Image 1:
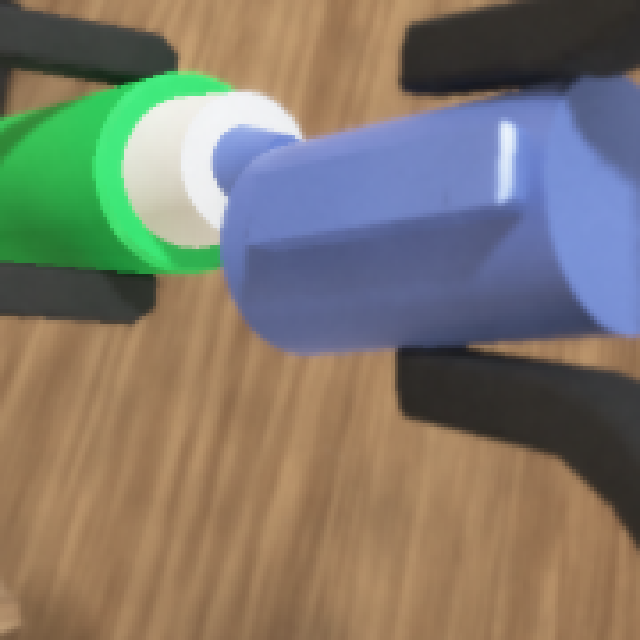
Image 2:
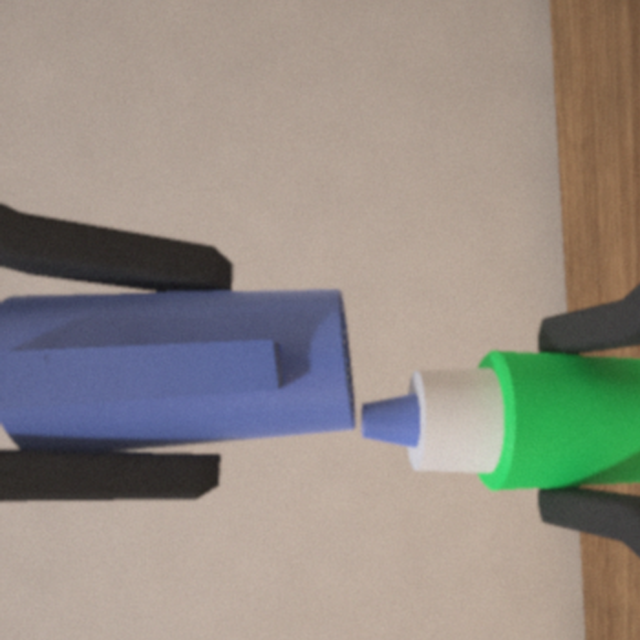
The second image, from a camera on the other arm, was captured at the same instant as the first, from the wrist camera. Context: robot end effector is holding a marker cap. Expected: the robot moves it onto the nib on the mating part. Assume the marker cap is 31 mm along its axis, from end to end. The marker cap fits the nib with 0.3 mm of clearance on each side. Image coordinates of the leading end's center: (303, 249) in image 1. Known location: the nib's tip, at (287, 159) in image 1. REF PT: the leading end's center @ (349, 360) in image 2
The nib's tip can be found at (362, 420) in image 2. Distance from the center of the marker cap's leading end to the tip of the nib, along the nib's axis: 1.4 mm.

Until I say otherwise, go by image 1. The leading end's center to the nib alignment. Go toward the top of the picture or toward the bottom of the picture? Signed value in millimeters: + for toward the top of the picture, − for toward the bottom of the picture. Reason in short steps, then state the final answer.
Leading end at (303, 249), nib at (287, 159)
Gap along the axis ≈ 1.4 mm
Pushed straight on, it lands at (293, 250)
Its miss has a component of 91.0 px toward the bottom of the picture
Scale that way ≈ 12.24 px/mm
Offset = 91.0 / 12.24 = 7.4 mm
Final answer: 7.4
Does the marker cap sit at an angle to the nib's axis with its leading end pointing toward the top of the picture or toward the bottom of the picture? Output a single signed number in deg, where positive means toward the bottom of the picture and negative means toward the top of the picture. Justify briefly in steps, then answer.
Leading end at (303, 249)
30 mm back along its center line: (615, 203)
If it were straight, that would be at (577, 240)
The difference has a component of 32.2 px toward the top of the picture
At about 15.92 px/mm, that's 32.2 / 15.92 = 2.0 mm
Its back end leans asin(2.0 / 30) = 4° that way, so its leading end points toward the bottom of the picture
Final answer: 4
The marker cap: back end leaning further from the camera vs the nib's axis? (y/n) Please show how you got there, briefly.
If it were straight, the marker cap would be seen about 34° from end-on
It's seen about 42° from end-on
Its back end leans 42 - 34 = 8° further from the camera, so its leading end points nearer to the camera
Final answer: yes
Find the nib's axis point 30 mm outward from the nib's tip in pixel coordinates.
(553, 122)
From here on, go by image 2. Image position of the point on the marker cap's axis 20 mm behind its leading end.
(155, 371)
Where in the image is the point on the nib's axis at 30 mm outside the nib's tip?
(38, 420)
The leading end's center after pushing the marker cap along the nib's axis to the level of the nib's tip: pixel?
(361, 360)
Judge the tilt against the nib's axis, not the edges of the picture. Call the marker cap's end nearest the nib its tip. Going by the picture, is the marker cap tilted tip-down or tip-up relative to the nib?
tip-up
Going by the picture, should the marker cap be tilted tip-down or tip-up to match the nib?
tip-down
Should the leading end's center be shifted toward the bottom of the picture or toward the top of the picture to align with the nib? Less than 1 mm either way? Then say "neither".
down
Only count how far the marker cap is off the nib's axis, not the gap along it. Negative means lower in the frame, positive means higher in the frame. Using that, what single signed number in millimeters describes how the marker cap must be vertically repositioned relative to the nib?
-7.3 mm
